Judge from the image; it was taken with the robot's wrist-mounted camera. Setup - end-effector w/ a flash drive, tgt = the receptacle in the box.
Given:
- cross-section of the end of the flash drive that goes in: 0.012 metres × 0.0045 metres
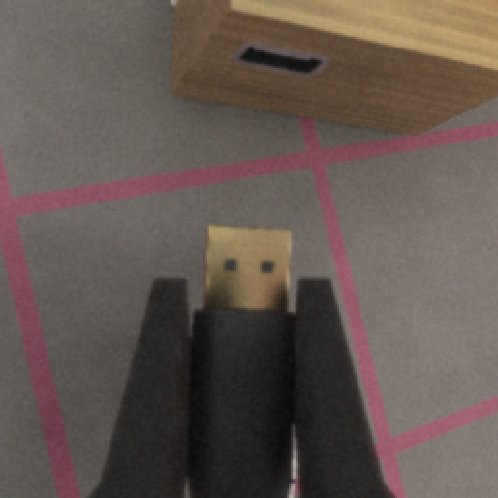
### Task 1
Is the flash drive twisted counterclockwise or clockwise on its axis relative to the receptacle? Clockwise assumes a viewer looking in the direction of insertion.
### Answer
counterclockwise

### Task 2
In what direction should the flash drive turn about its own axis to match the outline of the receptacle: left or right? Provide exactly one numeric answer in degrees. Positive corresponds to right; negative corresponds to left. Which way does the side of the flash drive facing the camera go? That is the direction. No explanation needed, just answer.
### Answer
11

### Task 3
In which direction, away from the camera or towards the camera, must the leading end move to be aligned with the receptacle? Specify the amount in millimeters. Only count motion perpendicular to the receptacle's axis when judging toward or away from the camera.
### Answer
2.7 mm away

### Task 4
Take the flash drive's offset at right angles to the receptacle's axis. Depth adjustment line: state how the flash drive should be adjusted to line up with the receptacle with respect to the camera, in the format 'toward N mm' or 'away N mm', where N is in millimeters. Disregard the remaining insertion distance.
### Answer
away 2.7 mm

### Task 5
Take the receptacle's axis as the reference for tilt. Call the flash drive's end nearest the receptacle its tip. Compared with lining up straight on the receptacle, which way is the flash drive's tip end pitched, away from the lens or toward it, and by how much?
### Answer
Toward the lens, 3°

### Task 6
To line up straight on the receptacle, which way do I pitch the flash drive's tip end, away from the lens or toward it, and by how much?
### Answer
Away from the lens, 3°
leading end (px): (247, 228)
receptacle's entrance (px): (280, 60)
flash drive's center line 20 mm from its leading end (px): (242, 365)
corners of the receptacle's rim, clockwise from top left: (250, 44), (324, 60), (308, 73), (237, 59)
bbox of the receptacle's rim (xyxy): [237, 44, 324, 73]
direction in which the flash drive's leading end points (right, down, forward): [0.03, -1.00, 0.08]
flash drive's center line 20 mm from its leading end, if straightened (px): (245, 366)
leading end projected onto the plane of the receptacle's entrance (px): (250, 52)
